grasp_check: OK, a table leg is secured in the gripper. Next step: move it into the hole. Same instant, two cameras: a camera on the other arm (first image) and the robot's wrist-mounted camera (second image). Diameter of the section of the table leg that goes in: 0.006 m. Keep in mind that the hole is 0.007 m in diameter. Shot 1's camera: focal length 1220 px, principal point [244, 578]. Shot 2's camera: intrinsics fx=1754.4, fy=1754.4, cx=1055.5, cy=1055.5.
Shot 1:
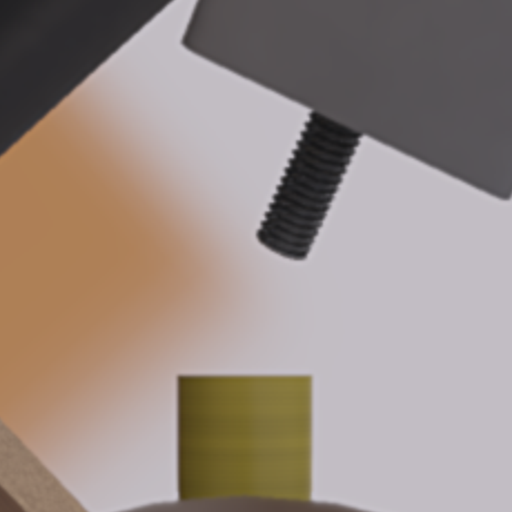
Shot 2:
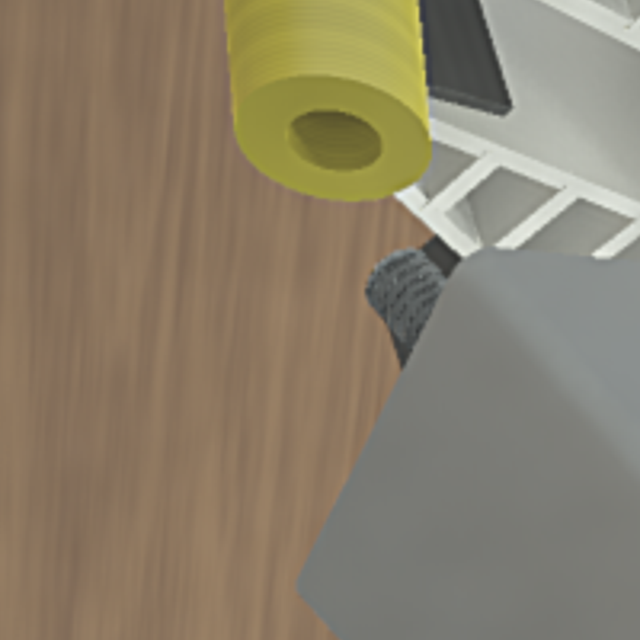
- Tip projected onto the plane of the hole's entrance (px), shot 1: [280, 375]
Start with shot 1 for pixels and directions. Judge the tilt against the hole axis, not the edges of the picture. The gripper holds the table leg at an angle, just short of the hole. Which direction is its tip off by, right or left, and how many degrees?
Left, 24 degrees
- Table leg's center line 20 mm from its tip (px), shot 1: [367, 55]
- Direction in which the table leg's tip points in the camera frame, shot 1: [-0.40, 0.77, 0.50]
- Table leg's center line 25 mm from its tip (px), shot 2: [603, 514]
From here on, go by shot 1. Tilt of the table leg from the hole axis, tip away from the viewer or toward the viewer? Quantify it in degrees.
Away, 24°
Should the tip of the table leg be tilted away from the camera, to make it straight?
No
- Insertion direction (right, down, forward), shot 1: [0.00, 0.99, 0.16]
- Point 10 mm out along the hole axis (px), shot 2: [345, 256]
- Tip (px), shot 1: [280, 247]
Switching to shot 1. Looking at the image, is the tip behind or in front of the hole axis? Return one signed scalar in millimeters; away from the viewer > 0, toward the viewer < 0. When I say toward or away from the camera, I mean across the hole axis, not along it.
-2
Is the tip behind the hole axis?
No
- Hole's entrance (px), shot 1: [244, 375]
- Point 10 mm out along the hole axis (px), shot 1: [244, 278]
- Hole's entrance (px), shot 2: [335, 141]
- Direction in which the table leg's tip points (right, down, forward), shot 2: [-0.66, -0.75, 0.07]
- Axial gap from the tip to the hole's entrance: 13 mm
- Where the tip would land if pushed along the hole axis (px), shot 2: [382, 127]
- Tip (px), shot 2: [396, 278]
